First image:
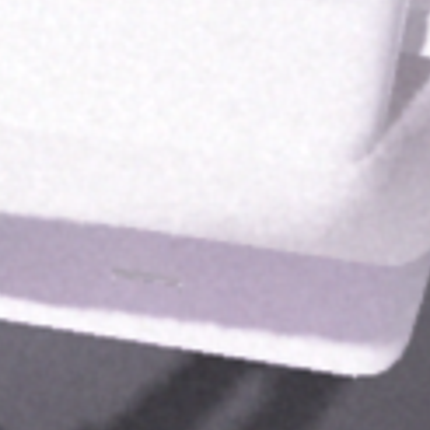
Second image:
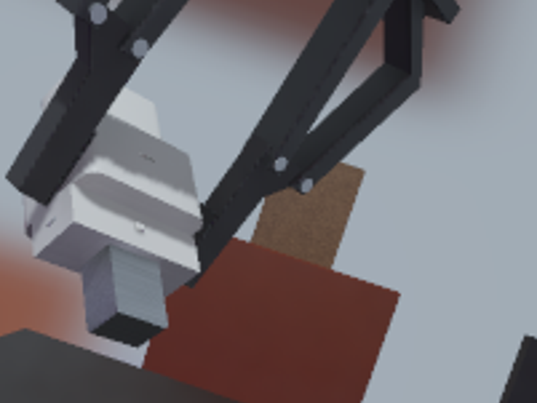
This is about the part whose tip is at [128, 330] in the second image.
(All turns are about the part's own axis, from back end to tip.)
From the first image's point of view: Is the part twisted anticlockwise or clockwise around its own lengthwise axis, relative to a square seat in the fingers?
Clockwise
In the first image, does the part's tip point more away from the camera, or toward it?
Away
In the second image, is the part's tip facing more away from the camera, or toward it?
Toward
